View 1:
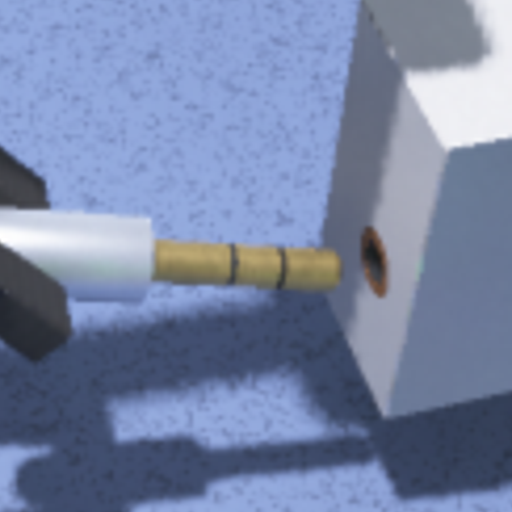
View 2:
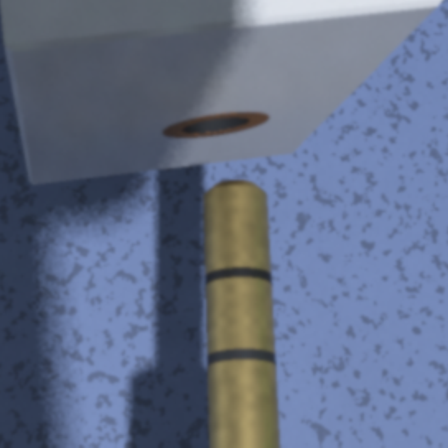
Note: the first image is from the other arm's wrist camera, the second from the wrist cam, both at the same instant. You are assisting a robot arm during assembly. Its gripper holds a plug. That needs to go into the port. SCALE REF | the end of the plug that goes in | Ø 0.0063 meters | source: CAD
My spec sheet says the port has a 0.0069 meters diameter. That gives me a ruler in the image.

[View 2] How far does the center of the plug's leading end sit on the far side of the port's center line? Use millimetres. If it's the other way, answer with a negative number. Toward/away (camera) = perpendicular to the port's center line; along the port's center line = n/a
-0.5
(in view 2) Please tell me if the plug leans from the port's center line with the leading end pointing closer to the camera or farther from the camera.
farther
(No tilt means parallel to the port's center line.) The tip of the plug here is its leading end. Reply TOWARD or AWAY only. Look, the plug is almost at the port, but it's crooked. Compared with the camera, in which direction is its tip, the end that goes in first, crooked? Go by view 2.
AWAY
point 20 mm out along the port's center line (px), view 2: (246, 327)
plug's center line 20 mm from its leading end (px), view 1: (208, 264)
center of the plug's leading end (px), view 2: (234, 187)
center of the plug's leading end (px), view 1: (336, 271)
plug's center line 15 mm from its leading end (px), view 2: (240, 339)
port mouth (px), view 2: (215, 125)
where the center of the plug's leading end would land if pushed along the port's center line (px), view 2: (225, 122)
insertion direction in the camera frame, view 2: [-0.13, -0.95, 0.27]
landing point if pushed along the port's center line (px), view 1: (377, 263)
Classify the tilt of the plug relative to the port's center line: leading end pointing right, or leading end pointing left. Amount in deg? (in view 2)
6° right
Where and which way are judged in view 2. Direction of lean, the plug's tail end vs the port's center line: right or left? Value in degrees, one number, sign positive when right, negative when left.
-6
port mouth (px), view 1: (374, 261)
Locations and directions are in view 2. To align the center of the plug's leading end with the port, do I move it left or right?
left
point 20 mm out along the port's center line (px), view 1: (249, 286)
